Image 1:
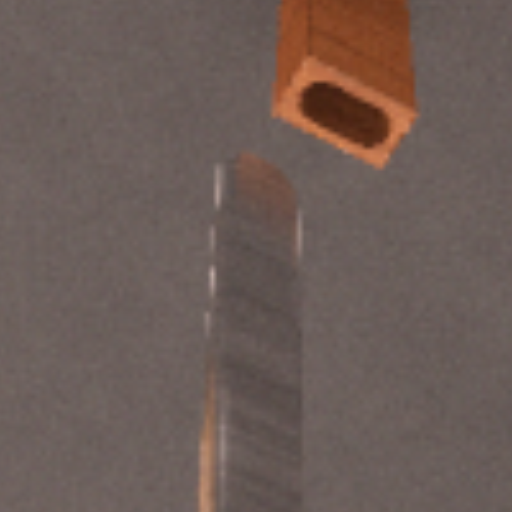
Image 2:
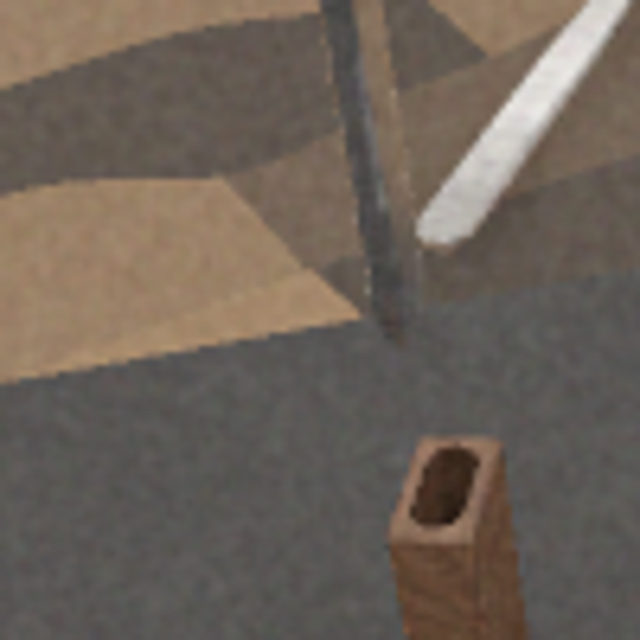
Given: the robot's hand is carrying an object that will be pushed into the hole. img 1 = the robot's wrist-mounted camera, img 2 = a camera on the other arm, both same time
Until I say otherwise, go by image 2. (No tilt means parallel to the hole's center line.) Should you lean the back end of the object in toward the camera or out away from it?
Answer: away
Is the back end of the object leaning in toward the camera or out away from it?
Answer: toward
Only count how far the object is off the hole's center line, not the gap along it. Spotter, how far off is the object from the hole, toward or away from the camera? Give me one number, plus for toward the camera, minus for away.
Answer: -9 mm
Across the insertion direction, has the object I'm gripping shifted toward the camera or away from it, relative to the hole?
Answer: It has shifted away from the camera.
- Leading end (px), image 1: [257, 166]
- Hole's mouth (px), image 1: [345, 114]
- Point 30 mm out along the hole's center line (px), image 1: [346, 260]
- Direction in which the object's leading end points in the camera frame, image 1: [-0.01, -0.42, 0.91]
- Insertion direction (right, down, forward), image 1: [0.02, -0.42, 0.91]
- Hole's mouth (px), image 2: [445, 486]
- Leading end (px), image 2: [405, 330]
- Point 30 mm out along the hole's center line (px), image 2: [404, 237]
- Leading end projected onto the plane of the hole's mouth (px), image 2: [421, 426]
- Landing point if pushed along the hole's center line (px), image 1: [262, 111]
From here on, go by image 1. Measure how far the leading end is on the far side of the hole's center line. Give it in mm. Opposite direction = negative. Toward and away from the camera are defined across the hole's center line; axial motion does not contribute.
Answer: 0
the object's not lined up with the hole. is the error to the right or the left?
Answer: to the left
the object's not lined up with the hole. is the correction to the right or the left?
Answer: to the right
